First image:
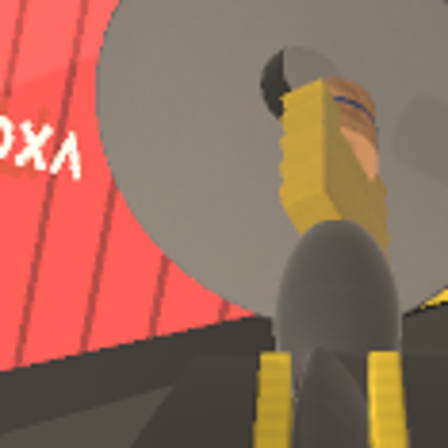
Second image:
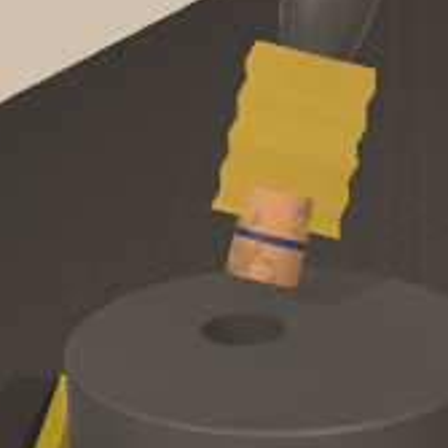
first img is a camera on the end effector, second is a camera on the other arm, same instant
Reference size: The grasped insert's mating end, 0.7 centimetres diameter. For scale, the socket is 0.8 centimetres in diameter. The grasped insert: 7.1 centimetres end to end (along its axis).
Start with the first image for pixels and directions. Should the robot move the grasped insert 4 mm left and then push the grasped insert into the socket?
No. Swing the grasped insert's back end 19° left and 8° toward the top of the picture, pivoting on its tip. Then make that move, and guide it straight in.
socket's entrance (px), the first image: [303, 89]
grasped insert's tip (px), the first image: [334, 111]
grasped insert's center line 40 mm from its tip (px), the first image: [338, 403]
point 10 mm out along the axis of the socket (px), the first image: [262, 133]
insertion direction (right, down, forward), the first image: [0.33, -0.36, 0.87]
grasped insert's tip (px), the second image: [260, 278]
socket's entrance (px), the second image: [243, 329]
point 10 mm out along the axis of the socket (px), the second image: [240, 226]
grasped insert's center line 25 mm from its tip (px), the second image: [323, 19]
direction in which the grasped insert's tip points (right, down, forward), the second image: [-0.23, 0.97, 0.03]
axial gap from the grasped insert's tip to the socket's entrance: 4 mm
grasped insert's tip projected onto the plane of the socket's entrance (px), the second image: [261, 313]
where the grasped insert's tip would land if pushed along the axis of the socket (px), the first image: [348, 96]
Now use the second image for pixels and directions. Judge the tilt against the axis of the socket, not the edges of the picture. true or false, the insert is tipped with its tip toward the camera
true
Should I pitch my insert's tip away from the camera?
Yes.
